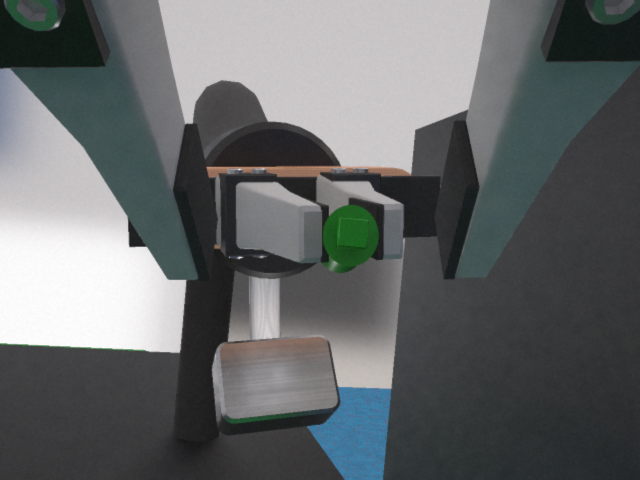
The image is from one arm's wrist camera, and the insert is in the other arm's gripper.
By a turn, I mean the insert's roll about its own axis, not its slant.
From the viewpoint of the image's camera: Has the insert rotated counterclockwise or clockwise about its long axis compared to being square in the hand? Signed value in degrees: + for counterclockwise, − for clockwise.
-9
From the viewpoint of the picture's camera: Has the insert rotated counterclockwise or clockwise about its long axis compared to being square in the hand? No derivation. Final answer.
clockwise
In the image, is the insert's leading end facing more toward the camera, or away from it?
toward
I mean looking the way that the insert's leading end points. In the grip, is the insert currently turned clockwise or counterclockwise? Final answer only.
counterclockwise
